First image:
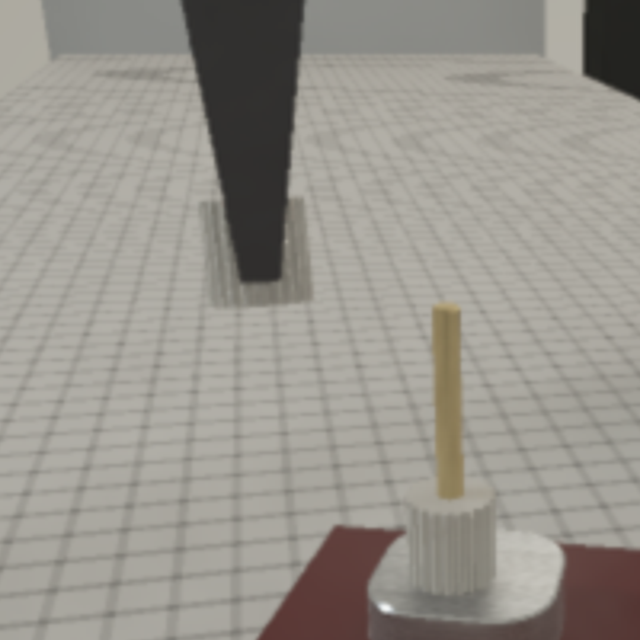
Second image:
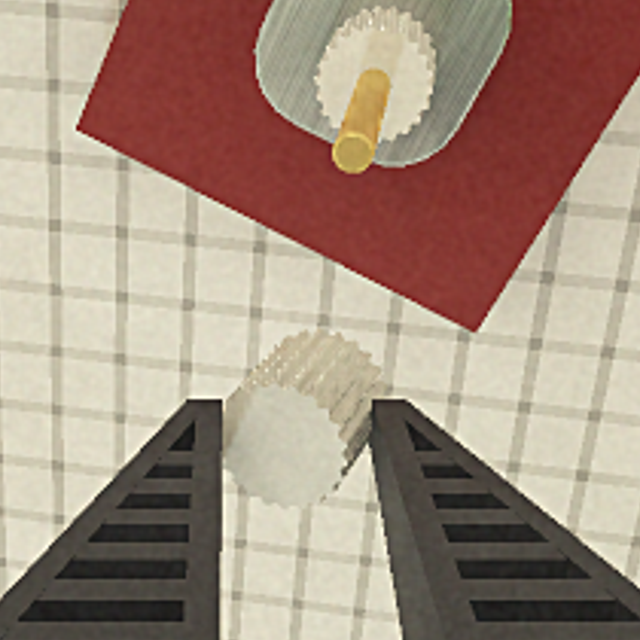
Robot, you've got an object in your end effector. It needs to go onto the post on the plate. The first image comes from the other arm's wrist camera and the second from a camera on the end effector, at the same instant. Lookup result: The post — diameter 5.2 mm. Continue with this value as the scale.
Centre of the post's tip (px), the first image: (445,305)
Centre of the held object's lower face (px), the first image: (262,303)
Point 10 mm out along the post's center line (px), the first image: (444,251)
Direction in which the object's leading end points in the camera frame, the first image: [0.05, 0.98, 0.21]
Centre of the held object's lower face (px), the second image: (324,389)
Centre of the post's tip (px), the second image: (352,153)
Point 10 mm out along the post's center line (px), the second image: (346,176)
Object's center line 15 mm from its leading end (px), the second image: (286,438)
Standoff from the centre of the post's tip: 2.1 mm
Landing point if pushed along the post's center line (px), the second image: (326,382)
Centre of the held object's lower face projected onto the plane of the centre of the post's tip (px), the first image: (263,314)

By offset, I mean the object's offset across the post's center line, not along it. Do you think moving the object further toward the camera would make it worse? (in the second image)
No

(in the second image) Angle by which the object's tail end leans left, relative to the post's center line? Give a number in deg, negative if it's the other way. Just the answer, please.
12
